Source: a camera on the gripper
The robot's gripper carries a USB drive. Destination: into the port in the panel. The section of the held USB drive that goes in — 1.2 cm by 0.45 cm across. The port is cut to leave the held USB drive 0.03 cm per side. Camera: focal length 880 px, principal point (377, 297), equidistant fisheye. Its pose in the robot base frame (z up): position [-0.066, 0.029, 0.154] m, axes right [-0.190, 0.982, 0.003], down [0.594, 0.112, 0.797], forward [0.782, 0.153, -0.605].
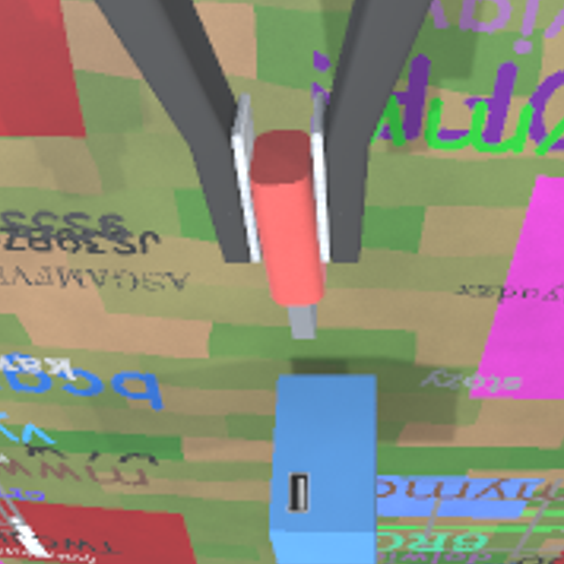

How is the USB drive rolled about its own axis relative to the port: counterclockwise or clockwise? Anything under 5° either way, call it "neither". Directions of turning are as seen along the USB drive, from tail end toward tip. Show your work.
Across its tip, its midline runs from (294, 316) to (316, 316)
Matched to the port, that would run from (294, 316) to (316, 316)
So it's rolled about 0°
=> neither

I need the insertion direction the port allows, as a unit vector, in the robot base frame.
[0.98, 0.19, 0.00]

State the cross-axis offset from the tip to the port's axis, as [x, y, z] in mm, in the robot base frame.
[1.6, -8.1, -1.5]

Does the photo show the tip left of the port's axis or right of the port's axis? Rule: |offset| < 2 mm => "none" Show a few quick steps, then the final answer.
Tip at (305, 316), port at (298, 492)
Gap along the axis ≈ 88.6 mm
Pushed straight in, it lands at (326, 497)
Its miss has a component of 27.2 px right
Scale that way ≈ 3.46 px/mm
Offset = 27.2 / 3.46 = 7.9 mm
=> Right

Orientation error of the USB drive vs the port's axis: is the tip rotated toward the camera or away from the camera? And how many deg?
3° toward

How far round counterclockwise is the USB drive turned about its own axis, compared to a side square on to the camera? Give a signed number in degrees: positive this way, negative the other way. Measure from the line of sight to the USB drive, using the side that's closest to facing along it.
-10

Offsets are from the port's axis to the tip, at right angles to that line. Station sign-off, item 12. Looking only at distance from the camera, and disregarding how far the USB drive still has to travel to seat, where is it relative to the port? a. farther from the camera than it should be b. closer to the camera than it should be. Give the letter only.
b

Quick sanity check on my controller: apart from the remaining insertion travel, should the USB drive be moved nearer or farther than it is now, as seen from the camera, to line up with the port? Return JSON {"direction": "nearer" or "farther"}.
{"direction": "farther"}

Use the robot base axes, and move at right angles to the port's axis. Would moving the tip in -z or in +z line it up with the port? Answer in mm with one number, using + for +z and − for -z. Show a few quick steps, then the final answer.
Move right ≈ -7.9 mm, along [-0.19, 0.97, -0.17]
Move away from the camera ≈ 2.9 mm, along [0.03, -0.17, -0.99]
z: -7.9 × -0.17 + 2.9 × -0.99 = -1.5 mm
=> -1.5

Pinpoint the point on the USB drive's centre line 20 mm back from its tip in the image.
(295, 249)

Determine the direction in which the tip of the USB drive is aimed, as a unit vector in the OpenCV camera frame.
[0.04, 0.63, 0.77]

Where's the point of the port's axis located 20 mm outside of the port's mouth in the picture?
(292, 461)
